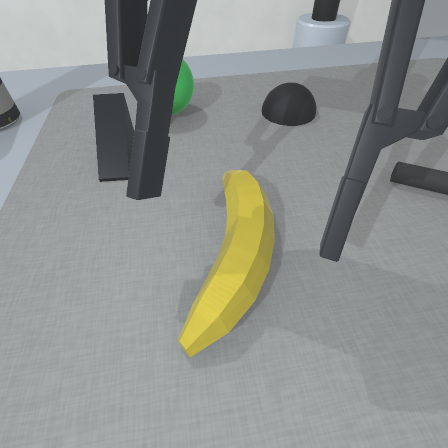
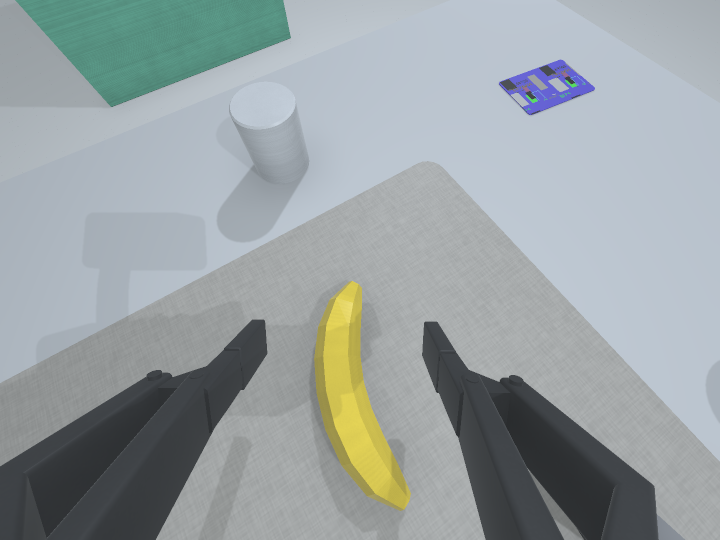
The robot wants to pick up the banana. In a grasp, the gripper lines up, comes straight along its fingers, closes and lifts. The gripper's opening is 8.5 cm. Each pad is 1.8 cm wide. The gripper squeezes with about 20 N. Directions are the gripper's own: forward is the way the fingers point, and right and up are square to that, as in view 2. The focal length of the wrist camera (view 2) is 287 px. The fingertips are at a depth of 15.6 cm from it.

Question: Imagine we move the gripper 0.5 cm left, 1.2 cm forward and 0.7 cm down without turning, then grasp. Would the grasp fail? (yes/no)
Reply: yes
